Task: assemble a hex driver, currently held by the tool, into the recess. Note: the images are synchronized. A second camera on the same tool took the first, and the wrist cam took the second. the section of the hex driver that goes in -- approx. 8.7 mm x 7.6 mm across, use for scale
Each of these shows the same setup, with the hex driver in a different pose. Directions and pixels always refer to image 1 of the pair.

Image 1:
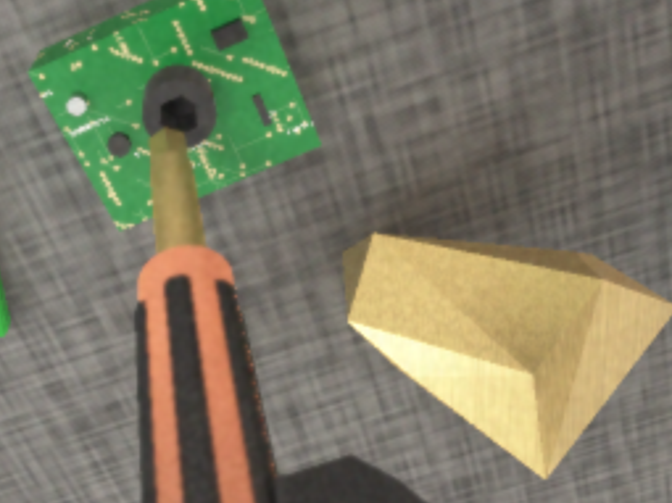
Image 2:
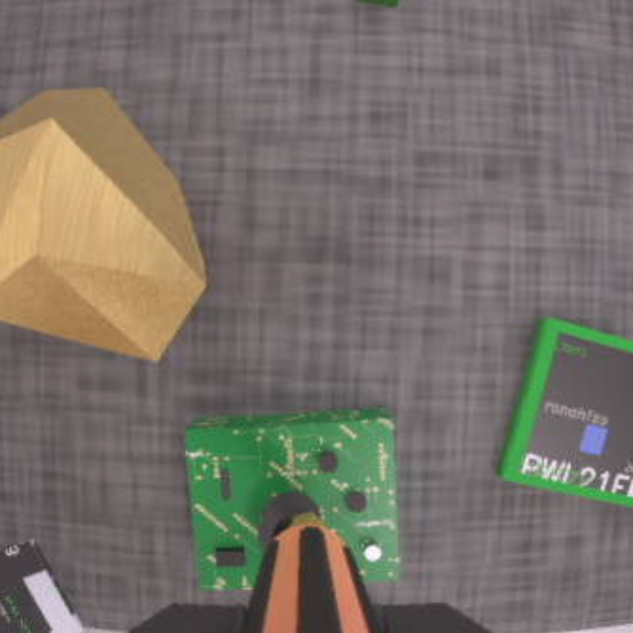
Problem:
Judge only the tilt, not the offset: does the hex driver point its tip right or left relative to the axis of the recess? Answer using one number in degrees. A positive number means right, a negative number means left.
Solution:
-3
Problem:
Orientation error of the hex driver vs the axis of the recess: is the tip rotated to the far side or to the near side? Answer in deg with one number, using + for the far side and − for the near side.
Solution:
-9
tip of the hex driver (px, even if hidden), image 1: x=167, y=143
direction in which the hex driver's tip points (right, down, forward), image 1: [-0.13, -0.53, 0.84]

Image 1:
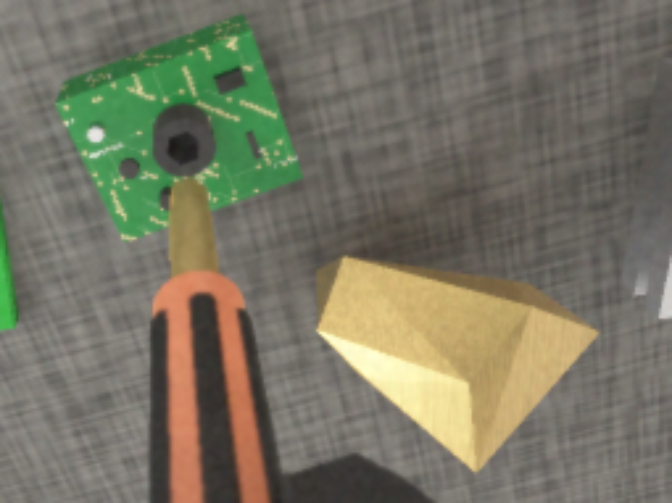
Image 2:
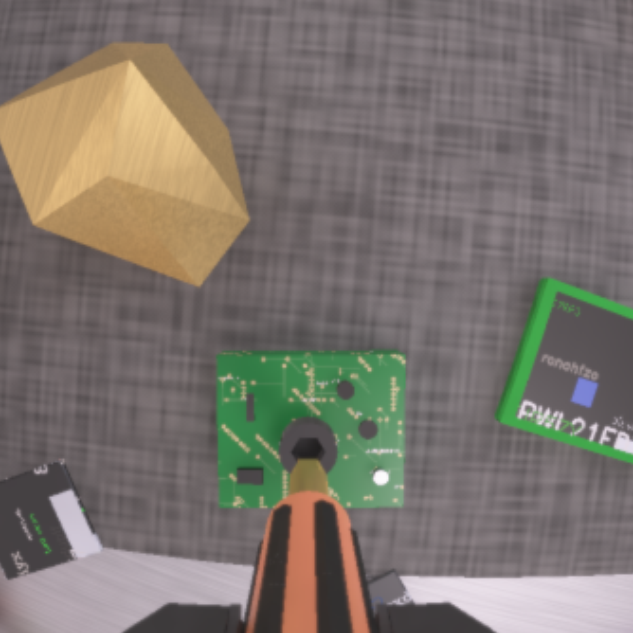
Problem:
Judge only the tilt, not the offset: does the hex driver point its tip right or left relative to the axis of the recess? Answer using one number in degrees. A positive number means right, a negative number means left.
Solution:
0
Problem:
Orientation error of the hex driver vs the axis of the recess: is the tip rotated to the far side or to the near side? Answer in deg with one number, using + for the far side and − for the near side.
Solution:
0
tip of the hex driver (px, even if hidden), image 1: x=188, y=193
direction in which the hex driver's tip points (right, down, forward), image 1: [-0.08, -0.39, 0.92]
